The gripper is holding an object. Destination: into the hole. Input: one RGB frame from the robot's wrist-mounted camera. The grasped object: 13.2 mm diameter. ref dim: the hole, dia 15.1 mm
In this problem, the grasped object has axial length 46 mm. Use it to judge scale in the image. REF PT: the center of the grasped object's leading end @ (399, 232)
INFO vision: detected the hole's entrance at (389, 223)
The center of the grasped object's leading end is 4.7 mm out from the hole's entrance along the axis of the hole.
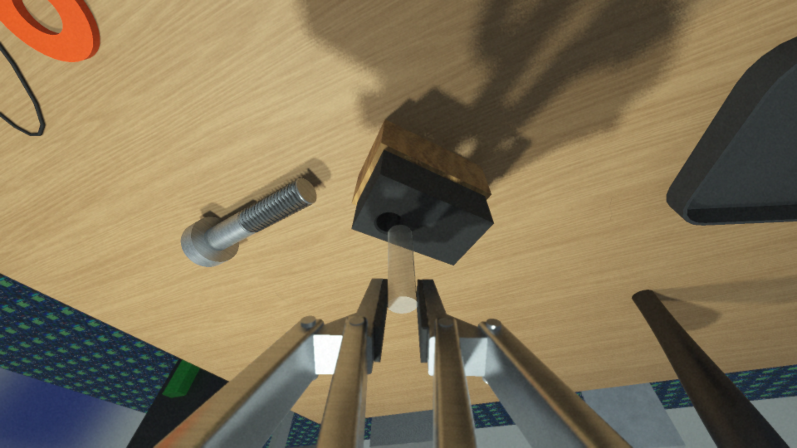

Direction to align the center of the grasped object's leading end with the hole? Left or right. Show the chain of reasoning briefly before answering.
Tip at (399, 232), hole at (389, 223)
Gap along the axis ≈ 4.7 mm
Pushed straight in, it lands at (400, 226)
Its miss has a component of 10.8 px right
Scale that way ≈ 1.77 px/mm
Offset = 10.8 / 1.77 = 6.1 mm
=> Left
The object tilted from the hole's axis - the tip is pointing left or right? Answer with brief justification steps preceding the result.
Tip at (399, 232)
30 mm back along its center line: (401, 275)
If it were straight, that would be at (398, 275)
The difference has a component of 3.1 px right
At about 2.09 px/mm, that's 3.1 / 2.09 = 1.5 mm
Its tail end leans asin(1.5 / 30) = 3° that way, so its tip points left
=> Left
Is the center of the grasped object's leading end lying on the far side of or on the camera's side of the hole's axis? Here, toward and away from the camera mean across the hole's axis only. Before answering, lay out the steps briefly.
Tip at (399, 232), hole at (389, 223)
Gap along the axis ≈ 4.7 mm
Pushed straight in, it lands at (400, 226)
Its miss has a component of 2.4 px away from the camera
Scale that way ≈ 1.31 px/mm
Offset = 2.4 / 1.31 = 1.8 mm
=> Far side
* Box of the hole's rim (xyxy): [376, 213, 402, 233]
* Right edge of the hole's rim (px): (402, 224)
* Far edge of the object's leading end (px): (399, 240)
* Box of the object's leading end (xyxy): [389, 224, 410, 240]
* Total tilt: 3°
